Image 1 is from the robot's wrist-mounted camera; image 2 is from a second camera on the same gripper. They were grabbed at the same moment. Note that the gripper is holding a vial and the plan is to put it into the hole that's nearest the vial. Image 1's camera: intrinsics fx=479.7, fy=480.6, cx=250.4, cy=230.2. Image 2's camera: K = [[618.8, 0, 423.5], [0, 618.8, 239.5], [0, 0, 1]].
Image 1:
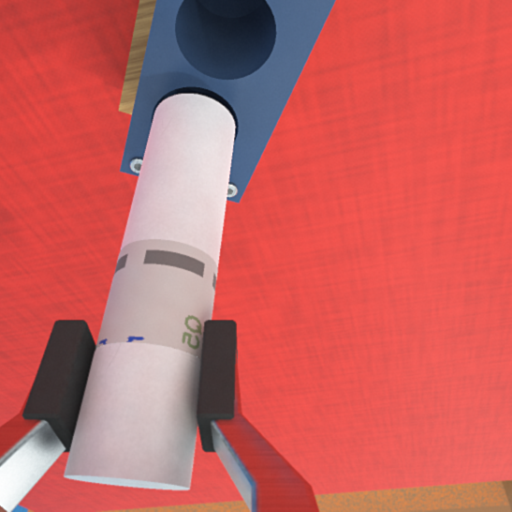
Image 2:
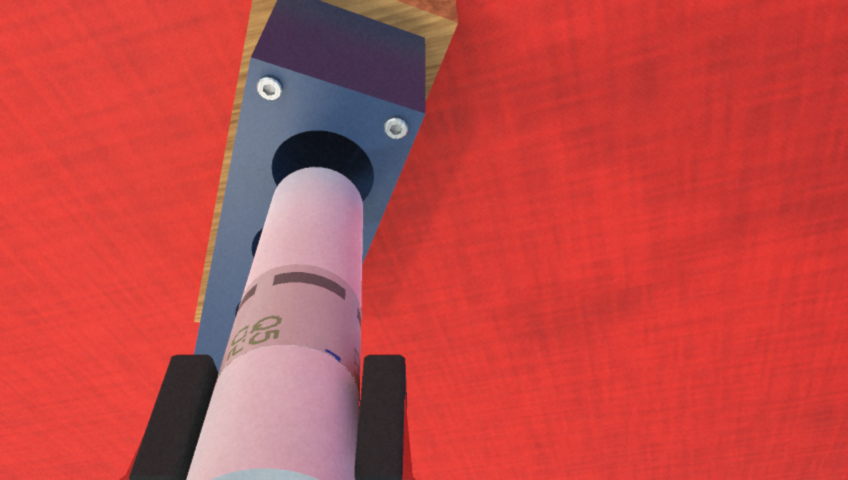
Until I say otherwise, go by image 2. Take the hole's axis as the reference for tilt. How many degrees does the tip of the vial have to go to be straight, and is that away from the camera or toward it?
13°, toward the camera

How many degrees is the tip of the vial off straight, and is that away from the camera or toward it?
13°, away from the camera

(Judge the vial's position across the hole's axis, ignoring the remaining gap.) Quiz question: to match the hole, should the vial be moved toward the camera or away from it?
Toward it
